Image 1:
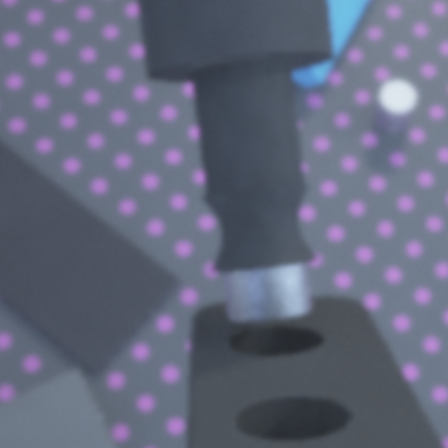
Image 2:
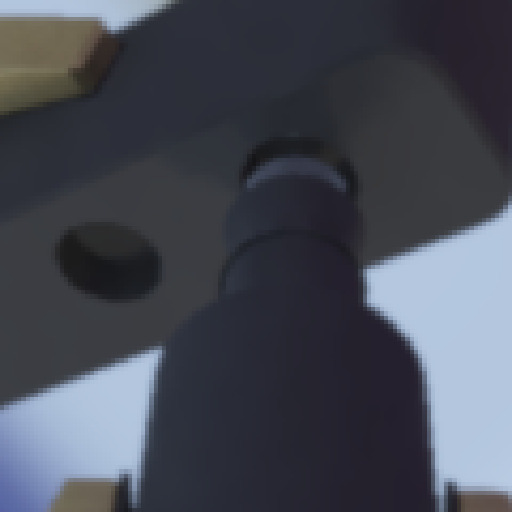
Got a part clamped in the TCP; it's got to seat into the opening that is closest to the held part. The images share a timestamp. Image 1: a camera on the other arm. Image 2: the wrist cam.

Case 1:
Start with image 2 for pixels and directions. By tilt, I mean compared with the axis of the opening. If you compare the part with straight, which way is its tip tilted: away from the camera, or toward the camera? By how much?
Away from the camera, 10 degrees
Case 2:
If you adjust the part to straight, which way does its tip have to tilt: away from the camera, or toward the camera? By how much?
Toward the camera, 10 degrees
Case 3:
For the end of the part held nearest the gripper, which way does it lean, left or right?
right
